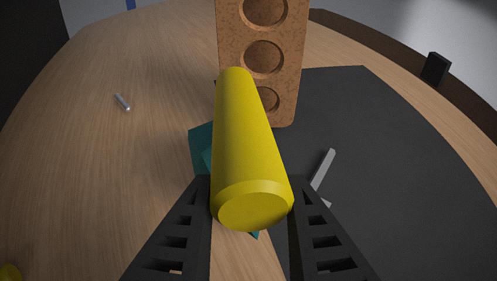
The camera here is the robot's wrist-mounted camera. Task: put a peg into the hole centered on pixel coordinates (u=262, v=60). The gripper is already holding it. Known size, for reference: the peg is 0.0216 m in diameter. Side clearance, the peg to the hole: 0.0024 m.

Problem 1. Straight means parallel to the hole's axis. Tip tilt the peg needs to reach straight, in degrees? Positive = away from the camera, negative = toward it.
-9°
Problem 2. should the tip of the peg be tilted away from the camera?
no
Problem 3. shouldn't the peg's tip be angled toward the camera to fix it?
yes
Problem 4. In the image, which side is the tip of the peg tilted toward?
Left
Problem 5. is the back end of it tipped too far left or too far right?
right
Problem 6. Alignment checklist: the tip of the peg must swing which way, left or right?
right
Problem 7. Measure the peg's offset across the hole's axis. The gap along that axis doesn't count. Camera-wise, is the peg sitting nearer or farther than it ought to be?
farther
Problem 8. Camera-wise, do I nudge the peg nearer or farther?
nearer
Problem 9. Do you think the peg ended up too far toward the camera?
No
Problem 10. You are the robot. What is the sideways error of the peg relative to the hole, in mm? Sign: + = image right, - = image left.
-17 mm
